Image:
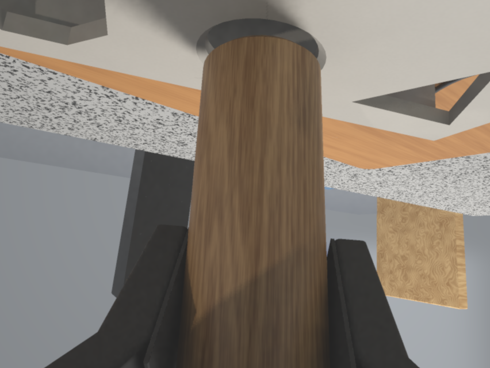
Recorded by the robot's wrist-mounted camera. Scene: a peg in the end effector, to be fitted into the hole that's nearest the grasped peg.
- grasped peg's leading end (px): x=262, y=67
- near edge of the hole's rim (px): x=263, y=24
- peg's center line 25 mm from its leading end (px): x=259, y=157
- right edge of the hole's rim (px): x=317, y=63
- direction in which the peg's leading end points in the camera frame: [0.02, -0.95, 0.33]
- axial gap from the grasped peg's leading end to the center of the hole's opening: 0.0034 m
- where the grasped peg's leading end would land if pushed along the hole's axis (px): x=263, y=55

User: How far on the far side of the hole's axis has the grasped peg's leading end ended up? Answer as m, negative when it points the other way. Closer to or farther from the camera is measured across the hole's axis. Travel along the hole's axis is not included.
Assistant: -0.0014

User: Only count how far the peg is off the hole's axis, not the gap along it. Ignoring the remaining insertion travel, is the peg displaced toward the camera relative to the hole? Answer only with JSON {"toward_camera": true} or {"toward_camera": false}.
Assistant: {"toward_camera": true}

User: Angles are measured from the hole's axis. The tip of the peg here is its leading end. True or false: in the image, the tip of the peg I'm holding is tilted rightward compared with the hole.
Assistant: False

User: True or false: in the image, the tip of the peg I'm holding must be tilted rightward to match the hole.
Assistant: True

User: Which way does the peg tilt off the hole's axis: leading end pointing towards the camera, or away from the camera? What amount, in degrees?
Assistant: 5° away

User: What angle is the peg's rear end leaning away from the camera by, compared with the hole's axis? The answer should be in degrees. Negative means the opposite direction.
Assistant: -5

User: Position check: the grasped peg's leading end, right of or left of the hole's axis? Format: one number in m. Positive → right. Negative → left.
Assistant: 0.0005
